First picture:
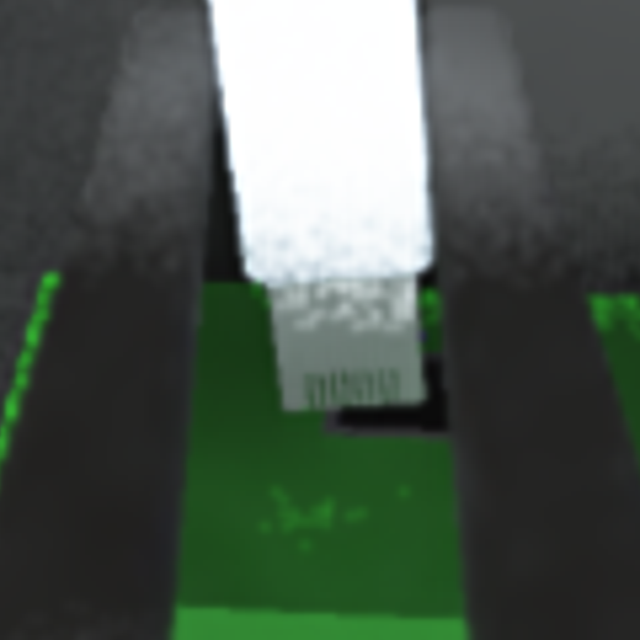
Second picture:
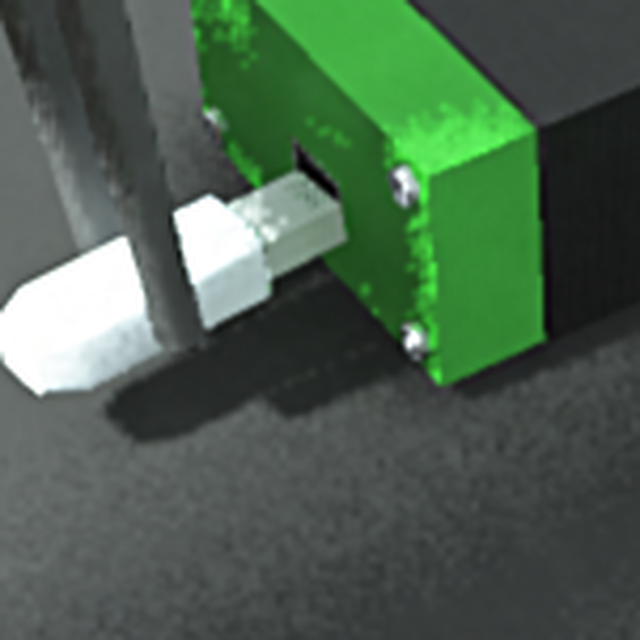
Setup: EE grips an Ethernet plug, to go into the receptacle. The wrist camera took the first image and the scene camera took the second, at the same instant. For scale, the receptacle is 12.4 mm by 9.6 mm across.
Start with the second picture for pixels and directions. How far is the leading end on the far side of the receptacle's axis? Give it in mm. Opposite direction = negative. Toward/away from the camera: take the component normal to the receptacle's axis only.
-3.7

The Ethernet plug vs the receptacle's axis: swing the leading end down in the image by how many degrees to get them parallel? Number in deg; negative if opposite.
3

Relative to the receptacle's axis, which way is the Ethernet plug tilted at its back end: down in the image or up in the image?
down

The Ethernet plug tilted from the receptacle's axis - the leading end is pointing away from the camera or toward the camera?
away

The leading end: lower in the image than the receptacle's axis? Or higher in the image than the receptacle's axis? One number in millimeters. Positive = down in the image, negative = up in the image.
3.2

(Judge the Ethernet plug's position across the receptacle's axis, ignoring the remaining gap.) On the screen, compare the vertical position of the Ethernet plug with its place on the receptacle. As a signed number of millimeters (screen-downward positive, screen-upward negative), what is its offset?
+3.2 mm

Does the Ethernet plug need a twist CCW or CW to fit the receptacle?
It needs a 4° twist CW.

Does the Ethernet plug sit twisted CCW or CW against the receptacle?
It sits twisted 4° CCW.
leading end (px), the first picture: (353, 383)
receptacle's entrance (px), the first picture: (411, 402)
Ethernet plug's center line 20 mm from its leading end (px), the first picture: (334, 188)
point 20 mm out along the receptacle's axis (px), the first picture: (415, 210)
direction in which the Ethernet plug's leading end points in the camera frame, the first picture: [0.09, 0.88, 0.47]
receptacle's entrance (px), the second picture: (317, 184)
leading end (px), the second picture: (322, 205)
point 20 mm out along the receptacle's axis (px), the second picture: (204, 231)
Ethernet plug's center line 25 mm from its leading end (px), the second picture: (186, 273)
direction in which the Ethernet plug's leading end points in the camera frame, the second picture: [0.75, -0.50, 0.44]
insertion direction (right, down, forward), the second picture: [0.80, -0.44, 0.41]
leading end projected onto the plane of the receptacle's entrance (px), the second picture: (334, 200)
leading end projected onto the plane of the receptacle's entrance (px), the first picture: (353, 402)

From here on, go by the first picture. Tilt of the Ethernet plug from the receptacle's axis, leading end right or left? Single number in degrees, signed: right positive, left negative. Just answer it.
5
